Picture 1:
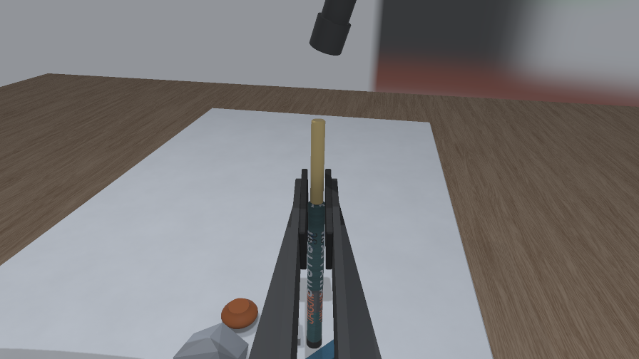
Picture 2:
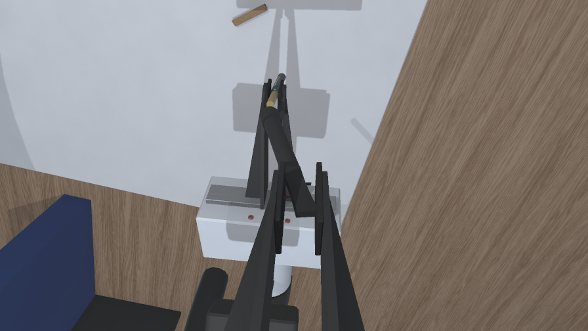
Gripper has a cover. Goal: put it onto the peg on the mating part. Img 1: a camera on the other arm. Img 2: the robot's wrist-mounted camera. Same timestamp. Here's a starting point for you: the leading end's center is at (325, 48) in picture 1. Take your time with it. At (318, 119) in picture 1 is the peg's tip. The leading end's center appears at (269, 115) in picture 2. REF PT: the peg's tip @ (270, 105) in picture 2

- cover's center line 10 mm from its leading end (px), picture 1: (334, 19)
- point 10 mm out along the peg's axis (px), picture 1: (318, 92)
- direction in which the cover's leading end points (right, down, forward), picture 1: [-0.31, 0.77, 0.56]
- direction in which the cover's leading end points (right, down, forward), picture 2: [-0.24, -0.58, 0.78]
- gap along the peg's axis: 25.2 mm
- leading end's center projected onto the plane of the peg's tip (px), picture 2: (273, 104)
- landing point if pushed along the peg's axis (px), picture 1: (323, 119)
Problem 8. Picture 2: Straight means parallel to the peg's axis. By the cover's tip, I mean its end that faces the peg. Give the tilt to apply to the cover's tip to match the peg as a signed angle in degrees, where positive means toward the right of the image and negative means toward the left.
+16°
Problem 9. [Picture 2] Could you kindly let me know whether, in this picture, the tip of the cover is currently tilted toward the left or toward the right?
The tip is tilted toward the left.
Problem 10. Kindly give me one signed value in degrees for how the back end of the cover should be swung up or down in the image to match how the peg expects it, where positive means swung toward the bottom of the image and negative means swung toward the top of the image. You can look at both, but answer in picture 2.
-13°
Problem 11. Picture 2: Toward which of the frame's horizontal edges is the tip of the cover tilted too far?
Toward the top edge
